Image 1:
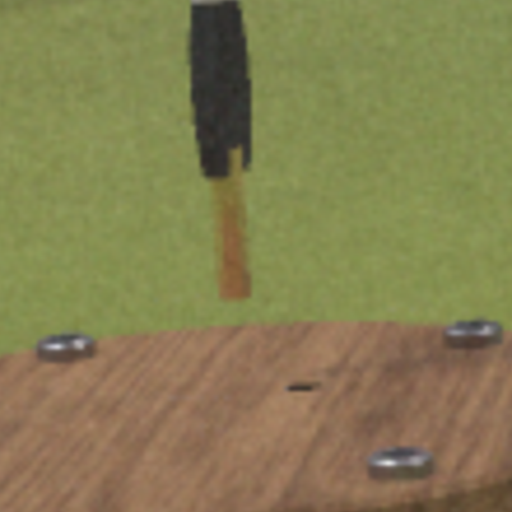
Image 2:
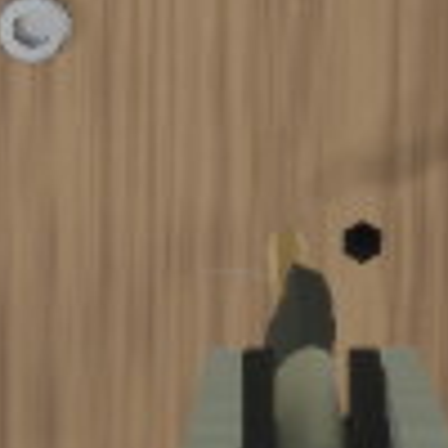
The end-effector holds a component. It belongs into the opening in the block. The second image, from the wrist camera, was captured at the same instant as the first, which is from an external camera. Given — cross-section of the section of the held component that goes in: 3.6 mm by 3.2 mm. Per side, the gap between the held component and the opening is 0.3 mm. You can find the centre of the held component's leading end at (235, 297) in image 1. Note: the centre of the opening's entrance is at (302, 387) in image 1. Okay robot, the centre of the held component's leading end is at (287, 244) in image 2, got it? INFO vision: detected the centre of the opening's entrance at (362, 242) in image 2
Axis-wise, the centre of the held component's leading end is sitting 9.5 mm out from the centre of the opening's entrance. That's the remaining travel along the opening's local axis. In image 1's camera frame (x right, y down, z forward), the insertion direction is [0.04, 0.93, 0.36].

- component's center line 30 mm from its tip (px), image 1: (216, 19)
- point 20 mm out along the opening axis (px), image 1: (286, 205)
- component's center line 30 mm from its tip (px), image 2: (301, 381)
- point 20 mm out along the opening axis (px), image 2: (374, 326)
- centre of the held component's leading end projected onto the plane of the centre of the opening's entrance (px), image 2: (285, 208)
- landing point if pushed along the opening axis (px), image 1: (243, 383)
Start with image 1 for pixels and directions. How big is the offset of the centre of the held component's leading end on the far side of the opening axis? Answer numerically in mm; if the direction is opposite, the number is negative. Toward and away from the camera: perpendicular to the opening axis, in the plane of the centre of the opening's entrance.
4
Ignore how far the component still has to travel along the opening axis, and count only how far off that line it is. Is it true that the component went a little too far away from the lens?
Yes
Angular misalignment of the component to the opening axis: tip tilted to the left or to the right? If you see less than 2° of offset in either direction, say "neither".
neither
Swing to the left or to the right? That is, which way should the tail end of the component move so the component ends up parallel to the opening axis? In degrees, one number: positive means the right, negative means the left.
-1
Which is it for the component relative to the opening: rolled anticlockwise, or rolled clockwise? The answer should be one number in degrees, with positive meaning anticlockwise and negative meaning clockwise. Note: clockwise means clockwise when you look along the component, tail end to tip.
-20
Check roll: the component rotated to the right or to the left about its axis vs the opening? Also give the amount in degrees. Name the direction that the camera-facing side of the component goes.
left, 20°
